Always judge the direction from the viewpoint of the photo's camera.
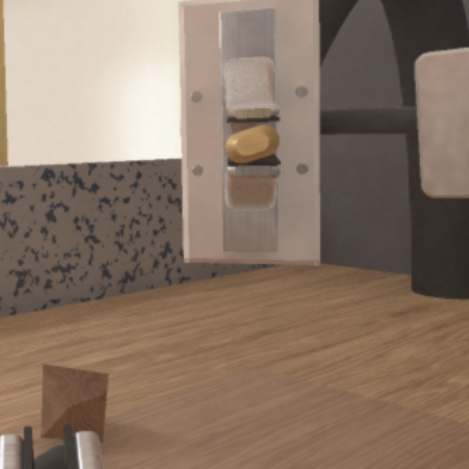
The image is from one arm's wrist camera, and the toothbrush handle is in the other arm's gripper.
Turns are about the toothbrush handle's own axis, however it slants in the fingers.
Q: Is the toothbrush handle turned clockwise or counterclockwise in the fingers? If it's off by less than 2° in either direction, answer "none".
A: counterclockwise
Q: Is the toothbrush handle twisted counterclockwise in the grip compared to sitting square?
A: yes
